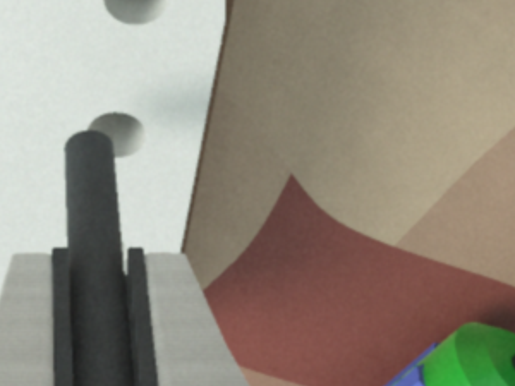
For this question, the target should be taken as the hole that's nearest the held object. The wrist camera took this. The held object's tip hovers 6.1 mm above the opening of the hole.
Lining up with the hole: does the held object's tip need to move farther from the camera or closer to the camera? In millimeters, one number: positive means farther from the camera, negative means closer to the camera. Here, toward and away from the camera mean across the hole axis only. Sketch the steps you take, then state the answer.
Tip at (88, 145), hole at (116, 135)
Gap along the axis ≈ 6.1 mm
Pushed straight in, it lands at (90, 108)
Its miss has a component of 25.3 px closer to the camera
Scale that way ≈ 7.09 px/mm
Offset = 25.3 / 7.09 = 3.6 mm
=> +3.6
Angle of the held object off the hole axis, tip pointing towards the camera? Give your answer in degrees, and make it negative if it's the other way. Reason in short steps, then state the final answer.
If it were straight, the held object would be seen about 41° from end-on
It's seen about 41° from end-on
Its rear end leans 41 - 41 = 0°
=> 0
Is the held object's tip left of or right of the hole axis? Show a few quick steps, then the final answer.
Tip at (88, 145), hole at (116, 135)
Gap along the axis ≈ 6.1 mm
Pushed straight in, it lands at (90, 108)
Its miss has a component of 26.6 px left
Scale that way ≈ 9.14 px/mm
Offset = 26.6 / 9.14 = 2.9 mm
=> Left
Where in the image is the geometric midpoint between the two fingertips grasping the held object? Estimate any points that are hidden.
(96, 283)
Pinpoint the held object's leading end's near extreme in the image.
(89, 130)
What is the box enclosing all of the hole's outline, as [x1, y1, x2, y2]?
[86, 111, 146, 157]
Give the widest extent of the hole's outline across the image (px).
60 px
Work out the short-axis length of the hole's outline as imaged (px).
46 px
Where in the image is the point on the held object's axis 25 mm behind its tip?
(100, 338)
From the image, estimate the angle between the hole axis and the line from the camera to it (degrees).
40°
